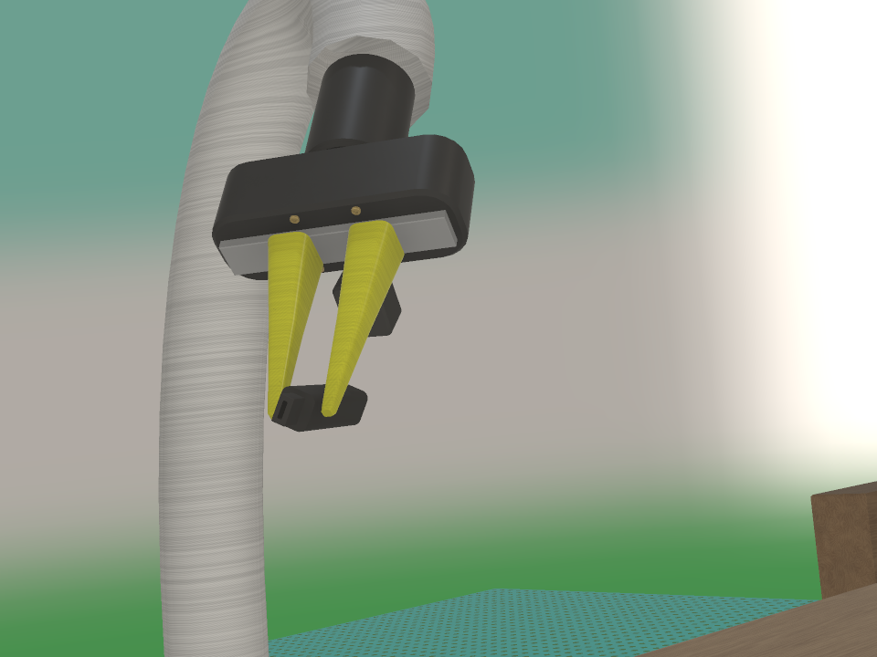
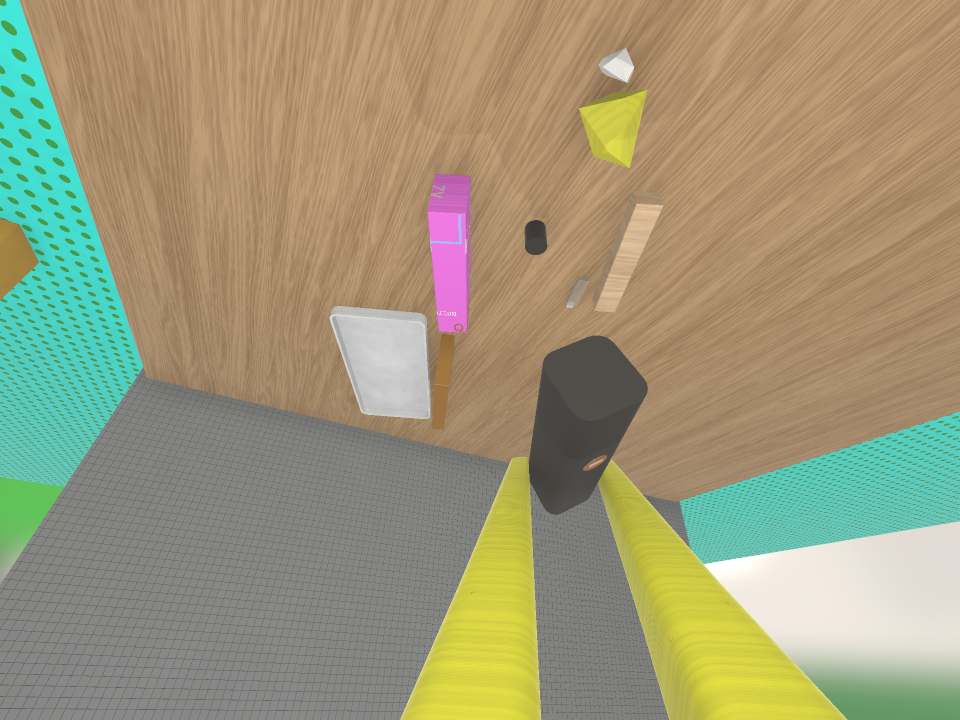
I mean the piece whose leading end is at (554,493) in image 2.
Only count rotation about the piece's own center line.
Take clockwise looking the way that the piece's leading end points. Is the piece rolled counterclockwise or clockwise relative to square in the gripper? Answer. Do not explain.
counterclockwise
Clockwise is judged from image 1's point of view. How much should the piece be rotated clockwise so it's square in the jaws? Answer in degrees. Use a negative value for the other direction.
-27
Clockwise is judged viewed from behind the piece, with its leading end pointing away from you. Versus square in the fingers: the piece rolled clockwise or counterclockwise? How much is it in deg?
counterclockwise, 27°
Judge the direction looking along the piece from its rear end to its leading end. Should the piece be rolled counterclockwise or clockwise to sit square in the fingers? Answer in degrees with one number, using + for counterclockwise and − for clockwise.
-27
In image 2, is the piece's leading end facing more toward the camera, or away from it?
away
